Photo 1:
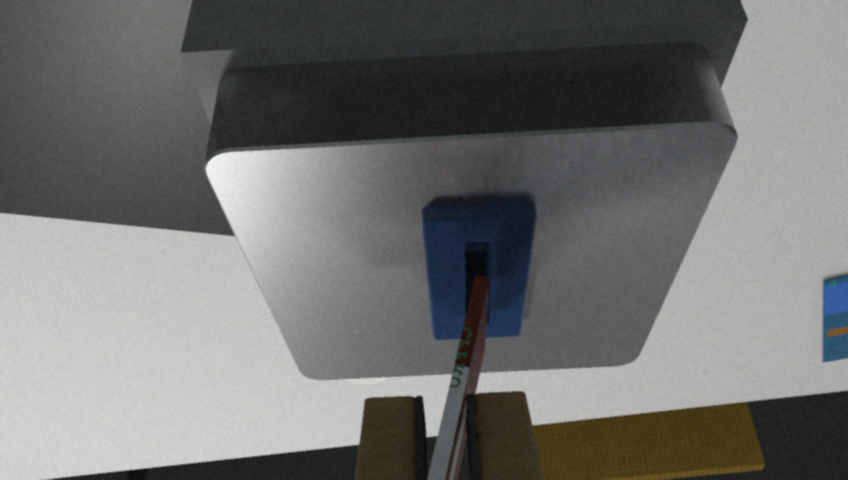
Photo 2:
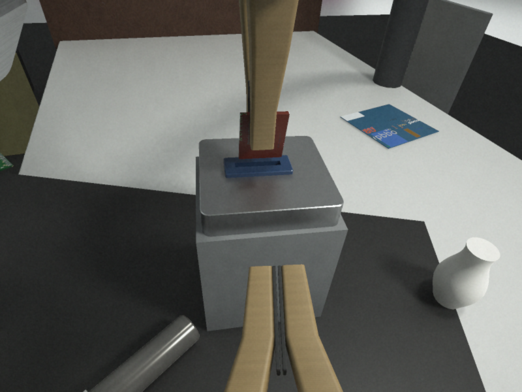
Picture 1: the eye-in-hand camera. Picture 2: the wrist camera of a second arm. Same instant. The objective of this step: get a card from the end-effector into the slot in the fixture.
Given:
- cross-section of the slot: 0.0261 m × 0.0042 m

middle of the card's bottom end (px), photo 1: (480, 315)
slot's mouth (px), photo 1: (478, 286)
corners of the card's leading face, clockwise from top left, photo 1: (475, 274), (489, 276), (485, 349), (473, 347)
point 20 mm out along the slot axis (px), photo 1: (487, 405)
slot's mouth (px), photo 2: (258, 163)
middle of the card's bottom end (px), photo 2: (260, 156)
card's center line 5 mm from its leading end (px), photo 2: (260, 150)
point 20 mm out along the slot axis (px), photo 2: (259, 132)
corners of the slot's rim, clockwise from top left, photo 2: (234, 162), (279, 160), (281, 164), (235, 167)
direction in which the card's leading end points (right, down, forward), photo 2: [-0.09, 0.56, 0.82]
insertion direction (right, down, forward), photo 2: [-0.06, 0.76, 0.65]
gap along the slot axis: 0.46 cm
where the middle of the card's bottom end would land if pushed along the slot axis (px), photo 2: (259, 163)
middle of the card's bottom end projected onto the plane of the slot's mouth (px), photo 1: (478, 290)

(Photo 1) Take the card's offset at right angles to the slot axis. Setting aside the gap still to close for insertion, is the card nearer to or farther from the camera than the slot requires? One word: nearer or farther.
farther

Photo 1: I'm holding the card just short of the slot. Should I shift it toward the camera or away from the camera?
I should shift it toward the camera.

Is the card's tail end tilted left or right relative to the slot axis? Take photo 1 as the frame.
left

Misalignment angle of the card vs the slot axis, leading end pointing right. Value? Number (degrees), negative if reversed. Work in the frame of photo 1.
15
